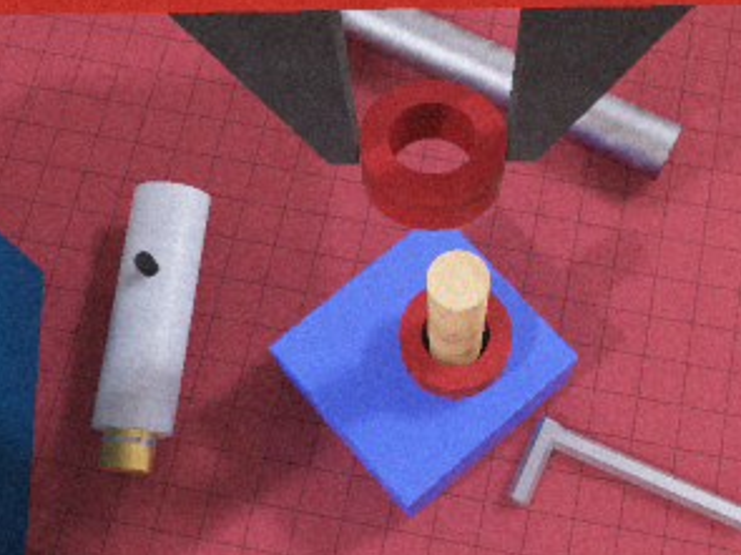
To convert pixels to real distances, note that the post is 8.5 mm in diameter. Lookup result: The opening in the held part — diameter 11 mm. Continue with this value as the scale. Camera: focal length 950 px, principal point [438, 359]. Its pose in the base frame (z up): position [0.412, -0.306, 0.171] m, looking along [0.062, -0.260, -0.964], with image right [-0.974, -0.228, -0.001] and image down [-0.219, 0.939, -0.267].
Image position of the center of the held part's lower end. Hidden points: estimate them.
[432, 172]
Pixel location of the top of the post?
[458, 279]
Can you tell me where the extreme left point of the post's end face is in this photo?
[426, 279]
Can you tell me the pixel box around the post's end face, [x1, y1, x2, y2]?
[426, 250, 489, 309]
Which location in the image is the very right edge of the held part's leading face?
[503, 174]
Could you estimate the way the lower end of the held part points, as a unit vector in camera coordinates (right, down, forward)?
[-0.01, 0.44, 0.90]
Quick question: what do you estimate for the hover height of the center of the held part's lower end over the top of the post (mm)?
8.4
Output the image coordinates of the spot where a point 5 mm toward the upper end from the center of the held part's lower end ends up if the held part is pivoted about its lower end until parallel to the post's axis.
[432, 154]
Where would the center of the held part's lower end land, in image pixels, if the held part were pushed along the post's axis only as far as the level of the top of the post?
[432, 200]
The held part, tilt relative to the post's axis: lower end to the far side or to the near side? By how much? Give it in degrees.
11 degrees to the near side
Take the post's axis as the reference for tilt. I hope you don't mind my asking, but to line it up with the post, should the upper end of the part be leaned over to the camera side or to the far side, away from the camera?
Camera side
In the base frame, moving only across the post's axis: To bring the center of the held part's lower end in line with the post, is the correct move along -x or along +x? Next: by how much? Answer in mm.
6.0 mm -x
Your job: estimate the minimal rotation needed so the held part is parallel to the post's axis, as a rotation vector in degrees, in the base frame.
[-10, -2, 0]
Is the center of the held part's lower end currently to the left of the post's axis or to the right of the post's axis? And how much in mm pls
3.6 mm left
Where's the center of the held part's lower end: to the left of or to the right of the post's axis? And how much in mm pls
3.6 mm left
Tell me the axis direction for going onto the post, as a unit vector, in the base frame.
[0.00, 0.00, -1.00]
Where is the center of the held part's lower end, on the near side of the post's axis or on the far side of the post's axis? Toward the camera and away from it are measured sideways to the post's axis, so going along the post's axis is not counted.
far side
